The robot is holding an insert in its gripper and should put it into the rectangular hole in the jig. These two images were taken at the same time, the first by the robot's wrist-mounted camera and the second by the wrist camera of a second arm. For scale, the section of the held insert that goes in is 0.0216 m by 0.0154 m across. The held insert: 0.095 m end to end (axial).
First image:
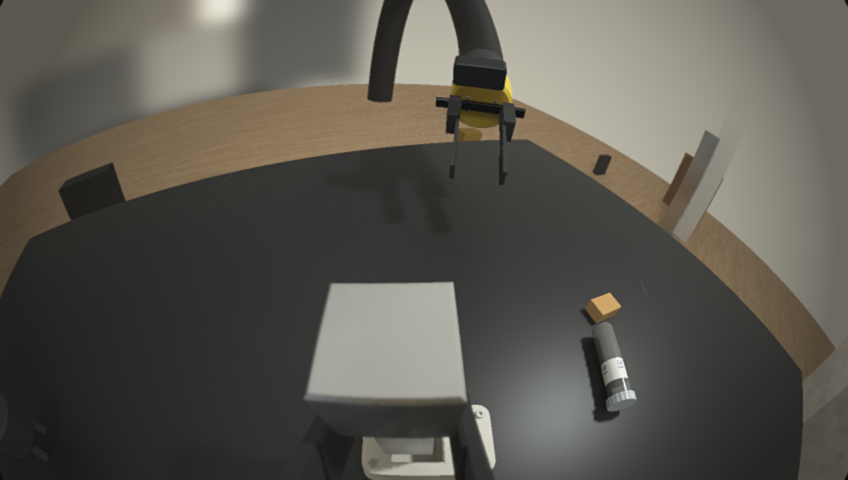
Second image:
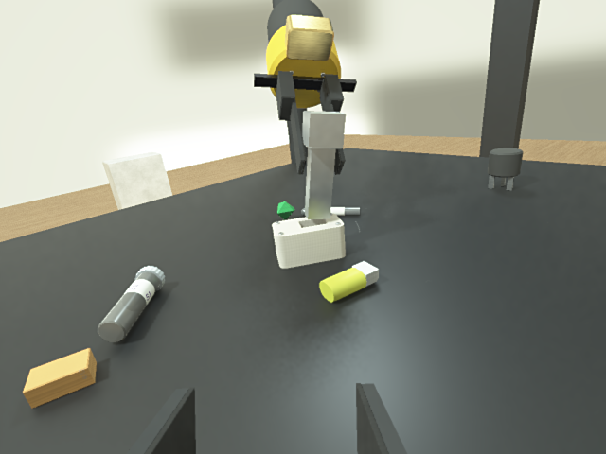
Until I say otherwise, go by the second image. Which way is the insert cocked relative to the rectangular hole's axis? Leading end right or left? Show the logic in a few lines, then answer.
Leading end at [317, 216]
50 mm back along its center line: [320, 164]
If it were straight, that would be at [312, 165]
The difference has a component of 8.2 px right
At about 1.11 px/mm, that's 8.2 / 1.11 = 7.4 mm
Its top leans asin(7.4 / 50) = 9° that way, so its leading end points left
Final answer: left
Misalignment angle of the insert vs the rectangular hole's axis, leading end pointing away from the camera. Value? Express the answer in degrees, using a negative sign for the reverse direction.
-2
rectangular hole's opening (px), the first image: [417, 444]
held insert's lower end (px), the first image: [408, 439]
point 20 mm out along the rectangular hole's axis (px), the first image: [423, 435]
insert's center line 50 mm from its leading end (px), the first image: [401, 406]
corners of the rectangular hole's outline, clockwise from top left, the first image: [392, 426], [441, 427], [443, 461], [391, 461]
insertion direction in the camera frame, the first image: [-0.14, 0.77, 0.62]
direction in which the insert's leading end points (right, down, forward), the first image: [0.01, 0.78, 0.63]
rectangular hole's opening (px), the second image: [312, 222]
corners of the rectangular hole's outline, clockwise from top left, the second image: [298, 220], [322, 216], [327, 223], [301, 227]
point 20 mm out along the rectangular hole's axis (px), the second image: [310, 202]
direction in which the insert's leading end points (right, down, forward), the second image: [-0.04, 0.93, 0.35]
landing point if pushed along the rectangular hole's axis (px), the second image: [317, 221]
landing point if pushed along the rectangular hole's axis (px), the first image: [407, 441]
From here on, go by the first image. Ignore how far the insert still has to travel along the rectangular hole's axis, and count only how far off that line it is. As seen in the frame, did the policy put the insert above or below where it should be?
Above
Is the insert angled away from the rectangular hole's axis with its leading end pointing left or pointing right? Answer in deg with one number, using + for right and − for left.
9
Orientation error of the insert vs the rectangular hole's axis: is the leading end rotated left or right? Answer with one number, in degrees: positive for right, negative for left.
9
